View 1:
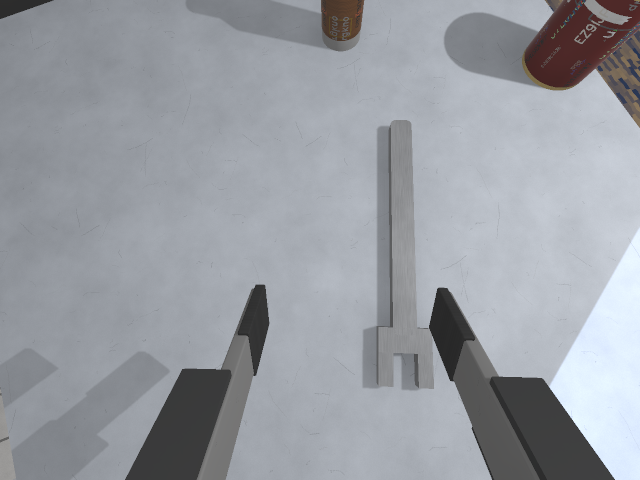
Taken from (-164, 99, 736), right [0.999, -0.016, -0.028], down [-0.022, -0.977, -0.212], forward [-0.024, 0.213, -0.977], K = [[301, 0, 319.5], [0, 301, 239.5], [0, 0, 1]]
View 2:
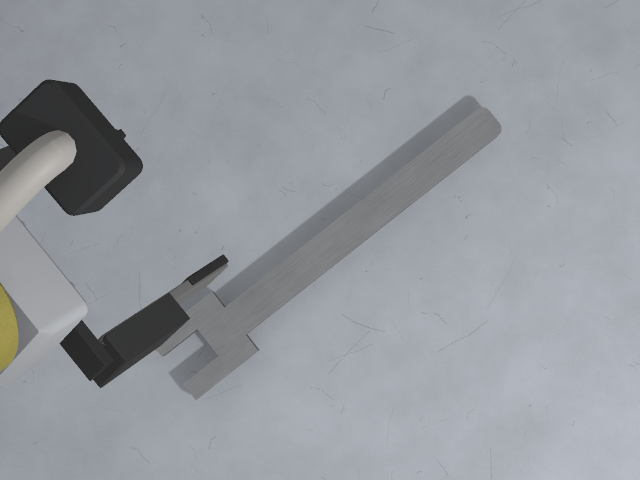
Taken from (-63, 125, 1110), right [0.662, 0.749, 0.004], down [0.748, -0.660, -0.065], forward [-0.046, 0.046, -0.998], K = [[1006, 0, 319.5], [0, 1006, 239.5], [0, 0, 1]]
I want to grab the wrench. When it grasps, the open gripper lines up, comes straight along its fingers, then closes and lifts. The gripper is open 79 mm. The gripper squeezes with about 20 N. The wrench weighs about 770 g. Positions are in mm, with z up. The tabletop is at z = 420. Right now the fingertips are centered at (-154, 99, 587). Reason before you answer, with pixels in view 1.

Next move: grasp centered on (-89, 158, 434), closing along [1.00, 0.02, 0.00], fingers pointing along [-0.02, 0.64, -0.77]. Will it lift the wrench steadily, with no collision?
Open fingertips: (362, 247) and (440, 243)
Their height above the table: 14 mm
Way in: clear.
The fingers overlap it by 9 mm from their tips.
Width at the pads: 23 mm
Once gripped, the pads press on it about 5° from head-on.
Weight: about 770 g
Center of mass: (402, 254)
The pads can hold that.
Answer: Yes.
